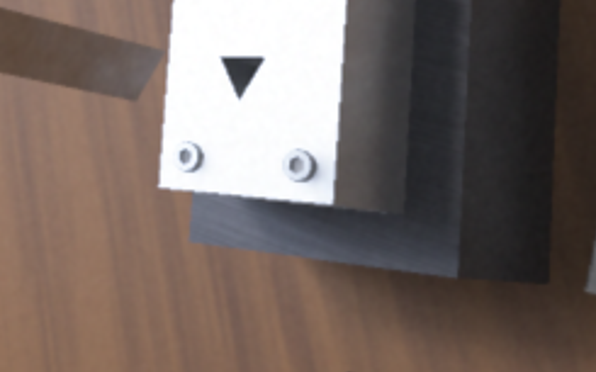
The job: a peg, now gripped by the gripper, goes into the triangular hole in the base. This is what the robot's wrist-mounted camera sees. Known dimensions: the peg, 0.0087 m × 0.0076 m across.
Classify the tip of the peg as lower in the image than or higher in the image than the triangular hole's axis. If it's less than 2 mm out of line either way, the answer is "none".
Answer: Lower
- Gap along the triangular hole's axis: 35.3 mm
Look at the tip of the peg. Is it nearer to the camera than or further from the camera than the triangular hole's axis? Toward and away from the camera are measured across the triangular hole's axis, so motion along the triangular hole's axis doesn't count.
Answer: Nearer
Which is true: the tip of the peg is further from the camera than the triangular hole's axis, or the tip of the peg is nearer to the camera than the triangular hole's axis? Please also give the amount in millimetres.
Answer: Nearer, 4.6 mm
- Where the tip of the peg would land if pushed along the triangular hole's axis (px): (261, 97)
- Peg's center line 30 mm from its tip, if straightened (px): (9, 36)
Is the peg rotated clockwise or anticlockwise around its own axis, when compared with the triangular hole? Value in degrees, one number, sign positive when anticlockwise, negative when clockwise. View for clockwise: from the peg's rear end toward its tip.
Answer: 0
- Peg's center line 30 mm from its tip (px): (9, 36)
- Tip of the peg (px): (139, 67)
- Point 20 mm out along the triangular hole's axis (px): (175, 54)
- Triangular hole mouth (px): (241, 71)
